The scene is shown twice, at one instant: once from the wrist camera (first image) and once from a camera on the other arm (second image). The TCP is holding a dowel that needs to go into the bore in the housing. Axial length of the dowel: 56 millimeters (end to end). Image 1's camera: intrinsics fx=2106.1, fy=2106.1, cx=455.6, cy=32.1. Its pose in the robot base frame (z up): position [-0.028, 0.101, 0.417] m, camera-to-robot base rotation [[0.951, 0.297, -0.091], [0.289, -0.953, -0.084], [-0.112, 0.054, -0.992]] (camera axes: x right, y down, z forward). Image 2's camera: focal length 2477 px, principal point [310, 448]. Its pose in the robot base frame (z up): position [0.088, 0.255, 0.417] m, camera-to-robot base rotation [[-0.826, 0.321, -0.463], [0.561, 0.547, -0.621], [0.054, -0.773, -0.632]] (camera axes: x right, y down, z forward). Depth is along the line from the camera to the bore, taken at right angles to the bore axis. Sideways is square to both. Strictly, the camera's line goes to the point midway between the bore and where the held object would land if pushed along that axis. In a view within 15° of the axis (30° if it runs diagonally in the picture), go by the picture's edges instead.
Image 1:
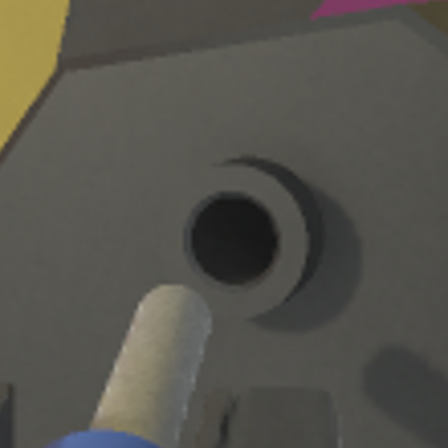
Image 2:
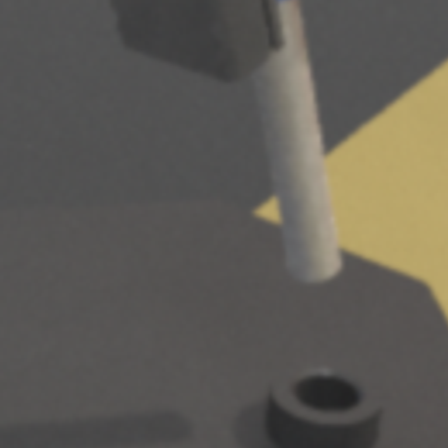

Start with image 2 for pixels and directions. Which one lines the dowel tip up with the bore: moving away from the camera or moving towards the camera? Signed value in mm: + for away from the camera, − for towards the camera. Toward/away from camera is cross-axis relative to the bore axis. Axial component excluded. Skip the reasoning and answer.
-2.9
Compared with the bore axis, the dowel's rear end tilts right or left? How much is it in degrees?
14° left
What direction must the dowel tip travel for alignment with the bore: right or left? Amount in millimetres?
3.6 mm right
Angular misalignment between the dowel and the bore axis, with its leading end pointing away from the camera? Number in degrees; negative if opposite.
4
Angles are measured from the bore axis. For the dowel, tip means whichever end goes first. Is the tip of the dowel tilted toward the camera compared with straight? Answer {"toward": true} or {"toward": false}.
{"toward": false}
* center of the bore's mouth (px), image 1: [231, 241]
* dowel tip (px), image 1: [173, 320]
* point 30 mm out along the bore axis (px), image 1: [121, 292]
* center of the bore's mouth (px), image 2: [327, 389]
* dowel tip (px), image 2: [315, 266]
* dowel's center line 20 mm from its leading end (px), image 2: [291, 128]
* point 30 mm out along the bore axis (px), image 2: [356, 183]
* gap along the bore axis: 16.0 mm
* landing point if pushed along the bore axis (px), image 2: [300, 373]
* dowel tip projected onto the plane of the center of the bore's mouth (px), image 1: [228, 290]
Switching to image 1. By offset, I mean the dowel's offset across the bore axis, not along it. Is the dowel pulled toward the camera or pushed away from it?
pushed
